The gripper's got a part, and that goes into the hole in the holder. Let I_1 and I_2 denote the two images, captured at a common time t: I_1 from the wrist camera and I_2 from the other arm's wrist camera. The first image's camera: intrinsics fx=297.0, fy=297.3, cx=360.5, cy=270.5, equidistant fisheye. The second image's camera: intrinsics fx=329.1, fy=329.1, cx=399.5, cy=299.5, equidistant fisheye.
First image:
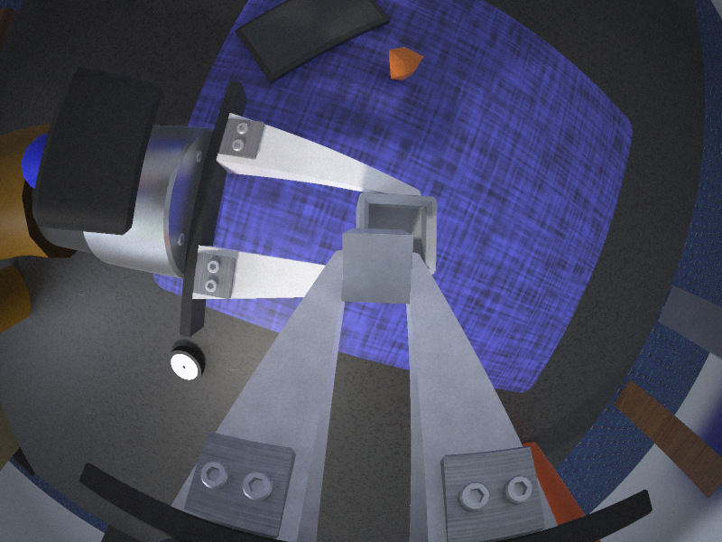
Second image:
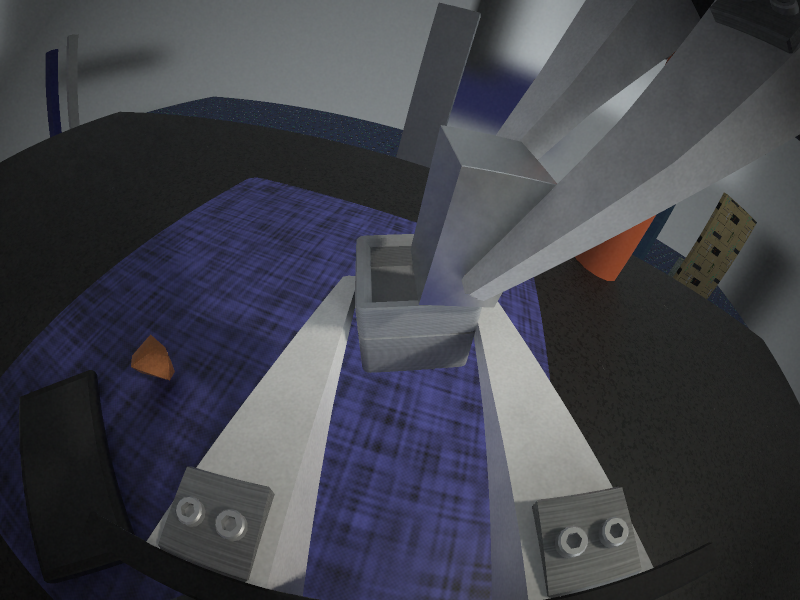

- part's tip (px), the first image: (377, 253)
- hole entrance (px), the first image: (398, 233)
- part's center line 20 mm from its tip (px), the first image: (377, 260)
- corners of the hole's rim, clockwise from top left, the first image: (369, 202), (427, 205), (426, 264), (367, 262)
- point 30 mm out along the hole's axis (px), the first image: (415, 227)
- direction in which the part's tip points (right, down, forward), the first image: [0.06, -0.18, 0.98]
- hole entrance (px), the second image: (414, 264)
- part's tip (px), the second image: (450, 277)
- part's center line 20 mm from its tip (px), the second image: (473, 217)
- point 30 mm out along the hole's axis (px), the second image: (420, 166)
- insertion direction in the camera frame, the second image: [-0.02, 0.72, 0.69]
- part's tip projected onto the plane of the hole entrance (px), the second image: (449, 284)
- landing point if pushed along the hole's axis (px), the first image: (376, 253)
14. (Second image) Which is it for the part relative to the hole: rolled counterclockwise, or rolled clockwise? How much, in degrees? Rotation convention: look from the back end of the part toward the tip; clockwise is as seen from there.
0 degrees
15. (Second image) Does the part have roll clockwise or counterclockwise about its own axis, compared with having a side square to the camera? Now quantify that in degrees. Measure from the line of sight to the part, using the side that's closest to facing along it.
25 degrees counterclockwise
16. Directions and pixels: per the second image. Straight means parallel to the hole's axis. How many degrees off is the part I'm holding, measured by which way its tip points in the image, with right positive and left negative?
-9°
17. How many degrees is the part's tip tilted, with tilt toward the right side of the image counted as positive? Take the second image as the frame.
-9°
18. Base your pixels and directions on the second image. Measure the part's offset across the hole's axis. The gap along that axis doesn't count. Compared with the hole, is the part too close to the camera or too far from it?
Too close
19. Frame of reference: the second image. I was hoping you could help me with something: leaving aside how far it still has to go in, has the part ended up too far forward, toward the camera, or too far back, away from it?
forward
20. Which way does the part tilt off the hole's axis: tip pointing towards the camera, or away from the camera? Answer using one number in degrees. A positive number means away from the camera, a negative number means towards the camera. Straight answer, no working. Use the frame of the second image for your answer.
5
